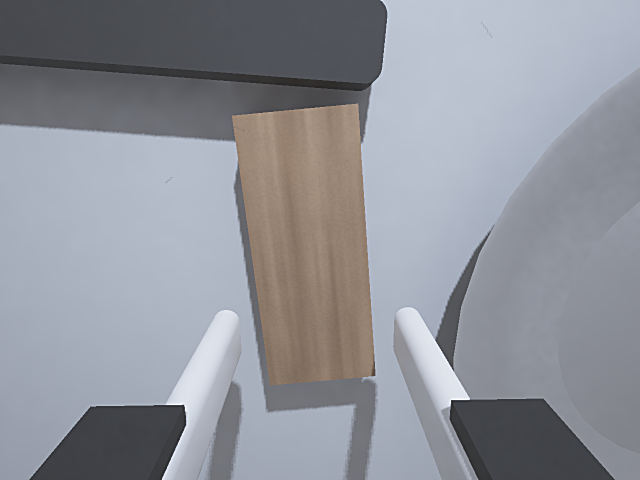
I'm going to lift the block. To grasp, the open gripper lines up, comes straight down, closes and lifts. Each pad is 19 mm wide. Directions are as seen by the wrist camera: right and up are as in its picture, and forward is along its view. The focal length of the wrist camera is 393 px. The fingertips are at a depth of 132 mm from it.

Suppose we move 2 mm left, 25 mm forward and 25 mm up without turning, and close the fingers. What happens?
It's held firmly, and lifts cleanly.

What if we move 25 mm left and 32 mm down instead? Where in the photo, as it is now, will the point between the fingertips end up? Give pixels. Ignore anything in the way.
(243, 427)

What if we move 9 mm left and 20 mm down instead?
(291, 392)

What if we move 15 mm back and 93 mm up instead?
(316, 33)

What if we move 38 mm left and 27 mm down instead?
(203, 413)
